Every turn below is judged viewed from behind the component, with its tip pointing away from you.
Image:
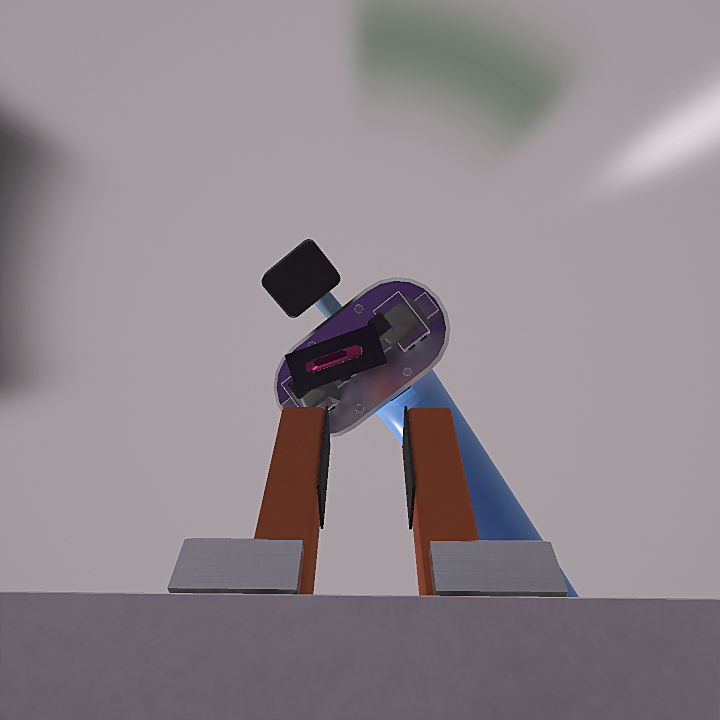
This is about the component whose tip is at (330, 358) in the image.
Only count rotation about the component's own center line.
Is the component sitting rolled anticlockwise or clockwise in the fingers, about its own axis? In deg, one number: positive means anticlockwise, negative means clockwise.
19

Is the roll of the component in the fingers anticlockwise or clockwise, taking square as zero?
Anticlockwise

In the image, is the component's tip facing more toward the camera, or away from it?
Toward
